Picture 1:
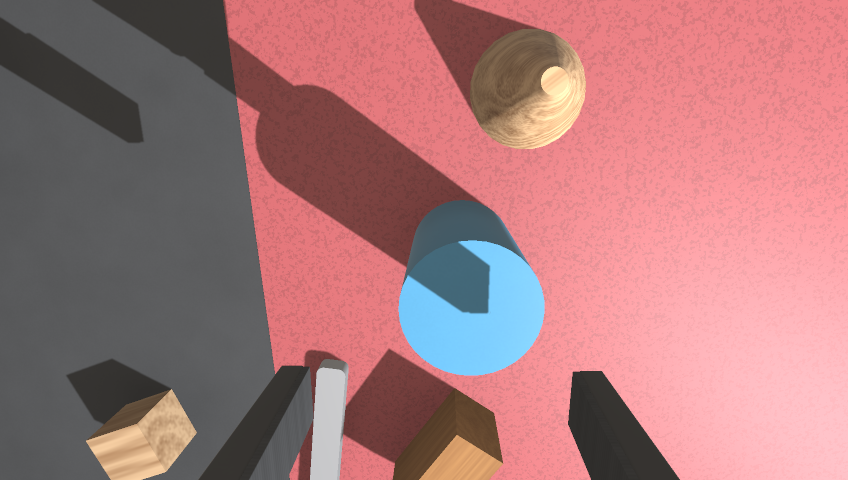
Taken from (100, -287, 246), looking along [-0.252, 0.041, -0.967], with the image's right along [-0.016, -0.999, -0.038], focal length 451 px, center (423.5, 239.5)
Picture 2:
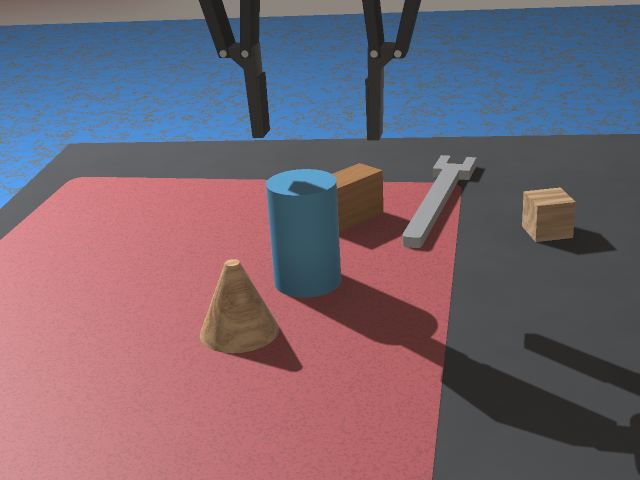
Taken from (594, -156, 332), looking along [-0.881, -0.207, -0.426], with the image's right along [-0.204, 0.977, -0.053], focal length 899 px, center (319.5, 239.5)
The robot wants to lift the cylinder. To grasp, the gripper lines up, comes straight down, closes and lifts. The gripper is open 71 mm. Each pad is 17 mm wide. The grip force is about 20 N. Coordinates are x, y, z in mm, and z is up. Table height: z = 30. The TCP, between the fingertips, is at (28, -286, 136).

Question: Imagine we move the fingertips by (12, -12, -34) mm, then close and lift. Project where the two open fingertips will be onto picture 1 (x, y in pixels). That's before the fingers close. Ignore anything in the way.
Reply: (371, 303) and (579, 306)

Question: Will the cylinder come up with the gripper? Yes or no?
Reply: Yes
